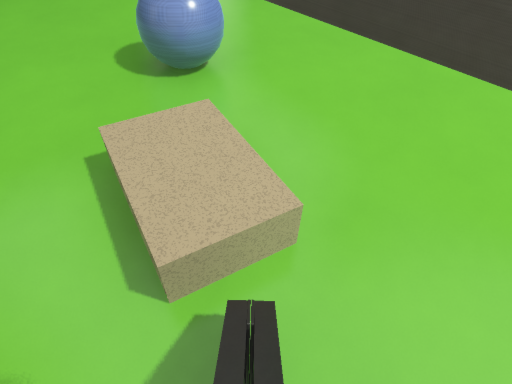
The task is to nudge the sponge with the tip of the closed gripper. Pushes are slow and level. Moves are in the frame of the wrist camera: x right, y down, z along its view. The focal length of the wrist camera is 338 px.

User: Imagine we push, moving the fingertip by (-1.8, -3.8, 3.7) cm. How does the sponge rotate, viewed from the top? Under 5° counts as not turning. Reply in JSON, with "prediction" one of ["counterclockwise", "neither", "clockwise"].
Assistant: {"prediction": "neither"}
